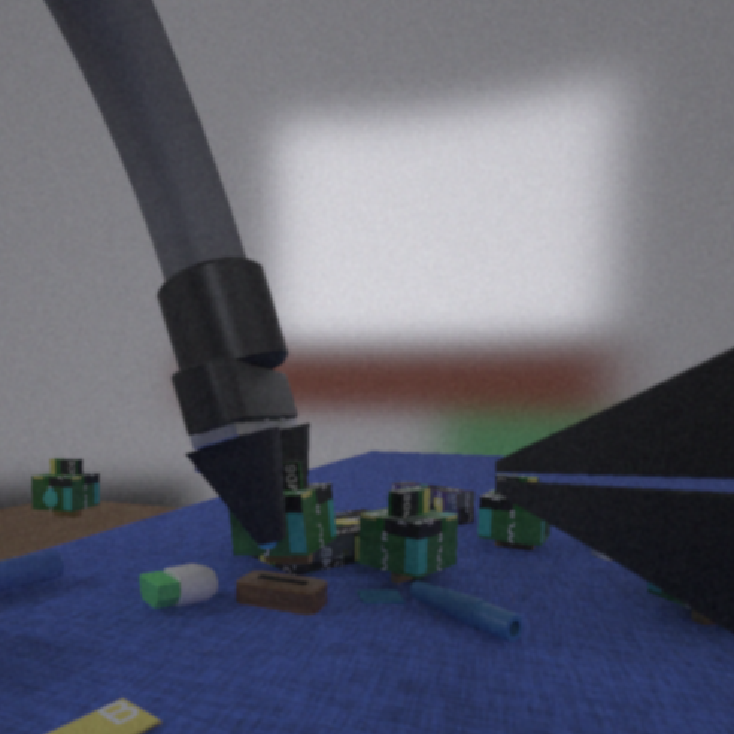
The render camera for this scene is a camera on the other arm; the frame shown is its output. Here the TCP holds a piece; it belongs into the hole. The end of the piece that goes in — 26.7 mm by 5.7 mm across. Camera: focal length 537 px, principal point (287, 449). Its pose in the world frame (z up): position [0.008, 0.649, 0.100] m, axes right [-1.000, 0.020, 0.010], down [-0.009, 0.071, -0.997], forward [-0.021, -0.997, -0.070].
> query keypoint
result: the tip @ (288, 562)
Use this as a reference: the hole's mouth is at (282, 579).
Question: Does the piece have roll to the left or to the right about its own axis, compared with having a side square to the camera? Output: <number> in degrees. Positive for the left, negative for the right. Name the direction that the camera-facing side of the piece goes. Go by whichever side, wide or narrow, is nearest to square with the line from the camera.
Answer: 27
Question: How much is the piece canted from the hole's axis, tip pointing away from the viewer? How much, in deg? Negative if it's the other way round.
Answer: -1
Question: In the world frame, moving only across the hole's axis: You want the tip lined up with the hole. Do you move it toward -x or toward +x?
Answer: +x
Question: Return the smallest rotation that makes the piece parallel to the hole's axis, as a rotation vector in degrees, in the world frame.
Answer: [-2, -7, 0]
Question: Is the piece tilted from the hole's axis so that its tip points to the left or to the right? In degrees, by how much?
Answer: right, 7 degrees
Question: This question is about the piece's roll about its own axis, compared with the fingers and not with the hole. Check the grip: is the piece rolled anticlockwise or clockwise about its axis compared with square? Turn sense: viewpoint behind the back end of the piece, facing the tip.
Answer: clockwise
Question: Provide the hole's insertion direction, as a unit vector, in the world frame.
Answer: [0.00, 0.00, -1.00]
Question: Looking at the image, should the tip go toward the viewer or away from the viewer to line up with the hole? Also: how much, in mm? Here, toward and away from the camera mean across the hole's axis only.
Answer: Hard to tell from this view: probably between 16.0 mm toward and 5.0 mm toward. A closer look or another angle would help.
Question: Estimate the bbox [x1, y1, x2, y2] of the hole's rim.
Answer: [256, 574, 309, 585]
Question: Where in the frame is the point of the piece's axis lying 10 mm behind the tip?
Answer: (286, 544)
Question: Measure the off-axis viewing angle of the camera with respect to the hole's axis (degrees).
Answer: 72 degrees
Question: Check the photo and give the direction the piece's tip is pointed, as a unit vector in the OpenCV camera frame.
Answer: [0.10, 0.99, 0.05]
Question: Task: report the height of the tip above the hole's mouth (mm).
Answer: 7.4 mm
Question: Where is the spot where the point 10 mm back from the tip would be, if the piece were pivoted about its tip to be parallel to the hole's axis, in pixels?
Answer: (288, 544)
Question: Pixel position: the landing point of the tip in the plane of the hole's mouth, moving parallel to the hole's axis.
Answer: (288, 575)
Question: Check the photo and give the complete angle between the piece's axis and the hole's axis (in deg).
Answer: 7 degrees
